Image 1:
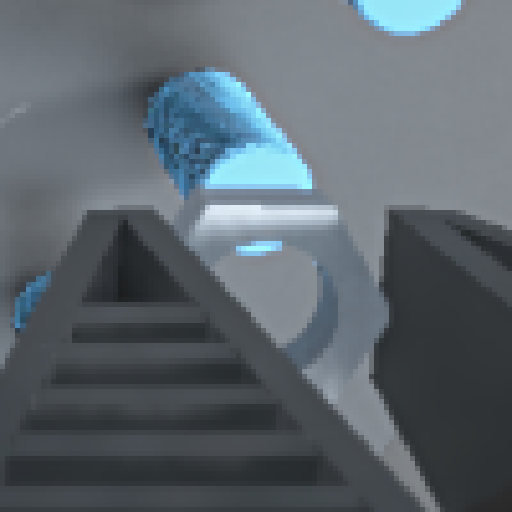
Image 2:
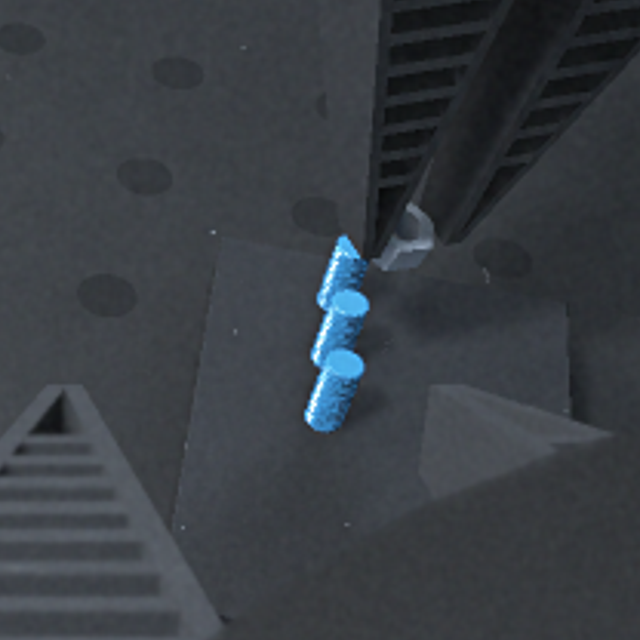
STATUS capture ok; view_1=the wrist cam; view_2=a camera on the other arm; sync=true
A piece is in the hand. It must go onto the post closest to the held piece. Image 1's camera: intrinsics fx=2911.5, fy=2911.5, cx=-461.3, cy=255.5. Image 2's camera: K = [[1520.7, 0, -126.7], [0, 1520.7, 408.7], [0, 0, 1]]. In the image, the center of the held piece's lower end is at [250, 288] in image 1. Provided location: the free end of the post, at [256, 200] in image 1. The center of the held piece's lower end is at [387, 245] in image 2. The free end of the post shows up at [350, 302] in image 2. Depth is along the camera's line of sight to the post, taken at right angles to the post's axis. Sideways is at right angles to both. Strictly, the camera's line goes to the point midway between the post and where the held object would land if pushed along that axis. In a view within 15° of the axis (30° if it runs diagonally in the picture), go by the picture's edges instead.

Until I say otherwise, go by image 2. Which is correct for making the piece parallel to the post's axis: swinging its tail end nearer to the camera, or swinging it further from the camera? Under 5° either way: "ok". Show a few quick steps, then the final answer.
If it were straight, the piece would be seen about 49° from end-on
It's seen about 47° from end-on
Its tail end leans 49 - 47 = 2° nearer to the camera, so its leading end points further from the camera
Answer: ok
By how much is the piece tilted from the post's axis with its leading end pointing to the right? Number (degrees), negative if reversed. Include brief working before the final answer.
Leading end at [387, 245]
10 mm back along its center line: [409, 214]
If it were straight, that would be at [401, 209]
The difference has a component of 9.2 px to the right
At about 5.24 px/mm, that's 9.2 / 5.24 = 1.8 mm
Its tail end leans asin(1.8 / 10) = 10° that way, so its leading end points to the left
Answer: -10
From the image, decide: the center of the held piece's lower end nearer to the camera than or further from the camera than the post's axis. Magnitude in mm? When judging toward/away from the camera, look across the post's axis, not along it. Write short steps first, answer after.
Image 2: leading end at [387, 245], post at [350, 302]
Image 1: leading end at [250, 288], post at [256, 200]
Let g be the gap along the axis, d the offset away from image 2's camera, and s the offset to the right in image 2
s ≈ 2.7 mm
In image 2 it looks 13.1 mm out along the axis: 0.73 g + 0.68 d = 13.1
In image 1 it looks -3.3 mm across the axis (right is positive): -0.98 d - 0.22 s = -3.3
Solving: g = 15.4 mm, d = 2.8 mm
Answer: 2.8 mm further
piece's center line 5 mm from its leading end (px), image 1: [262, 305]
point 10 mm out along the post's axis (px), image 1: [292, 252]
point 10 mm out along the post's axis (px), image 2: [363, 268]
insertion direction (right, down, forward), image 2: [-0.02, 0.64, 0.77]
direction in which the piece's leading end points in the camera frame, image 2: [-0.16, 0.53, 0.83]
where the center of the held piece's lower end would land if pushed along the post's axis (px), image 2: [366, 297]
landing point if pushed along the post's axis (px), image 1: [197, 206]
